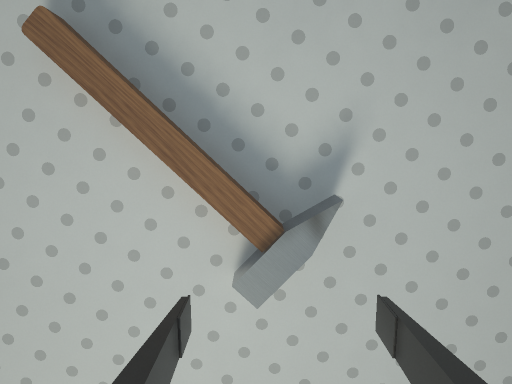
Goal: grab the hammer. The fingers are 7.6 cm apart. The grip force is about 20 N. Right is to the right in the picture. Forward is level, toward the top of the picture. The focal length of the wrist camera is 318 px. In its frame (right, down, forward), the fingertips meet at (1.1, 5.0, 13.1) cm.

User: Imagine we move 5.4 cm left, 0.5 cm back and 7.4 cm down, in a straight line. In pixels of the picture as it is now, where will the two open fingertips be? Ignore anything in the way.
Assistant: (131, 259) and (248, 259)

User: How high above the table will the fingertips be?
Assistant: 0.8 cm

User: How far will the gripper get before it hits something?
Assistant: About 7.6 cm

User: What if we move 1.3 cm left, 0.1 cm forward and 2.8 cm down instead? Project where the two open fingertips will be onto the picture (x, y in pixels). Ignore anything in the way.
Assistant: (176, 280) and (329, 280)

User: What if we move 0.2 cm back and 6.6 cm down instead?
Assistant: (213, 260) and (336, 260)
